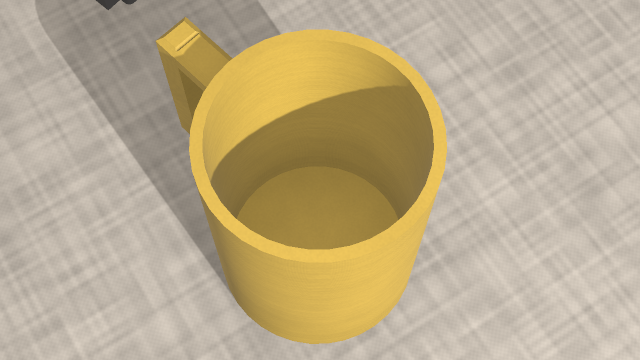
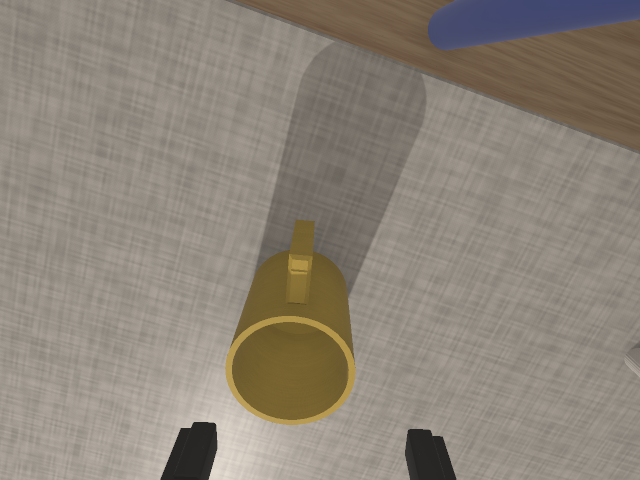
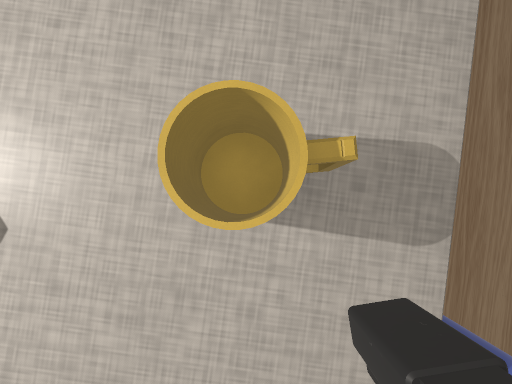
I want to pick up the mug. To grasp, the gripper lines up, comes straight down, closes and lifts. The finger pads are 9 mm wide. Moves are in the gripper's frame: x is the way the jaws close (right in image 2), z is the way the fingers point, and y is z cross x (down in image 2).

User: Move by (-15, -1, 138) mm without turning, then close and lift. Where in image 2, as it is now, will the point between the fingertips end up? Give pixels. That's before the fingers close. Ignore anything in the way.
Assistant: (293, 272)

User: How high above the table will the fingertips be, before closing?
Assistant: 28 mm

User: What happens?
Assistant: It's held firmly, and lifts cleanly.
